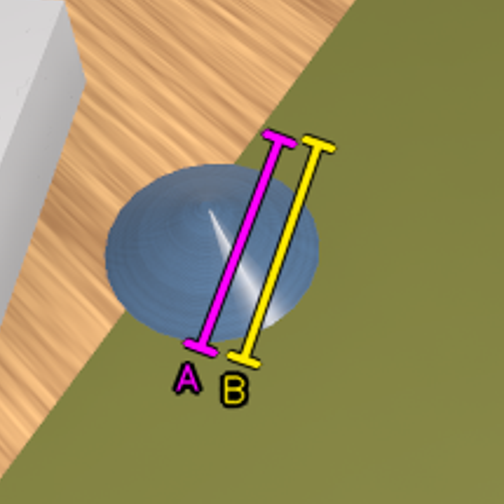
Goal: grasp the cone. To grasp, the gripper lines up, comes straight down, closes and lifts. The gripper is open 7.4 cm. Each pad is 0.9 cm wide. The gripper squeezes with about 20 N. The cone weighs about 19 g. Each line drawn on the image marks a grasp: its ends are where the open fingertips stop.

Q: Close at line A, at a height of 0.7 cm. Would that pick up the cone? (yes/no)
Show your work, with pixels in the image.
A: Open fingertips: [200, 347] and [279, 138]
Way in: clear.
The fingers overlap it by 1.0 cm from their tips.
They meet a corner or a slope.
That's too steep for friction to hold.
Answer: no
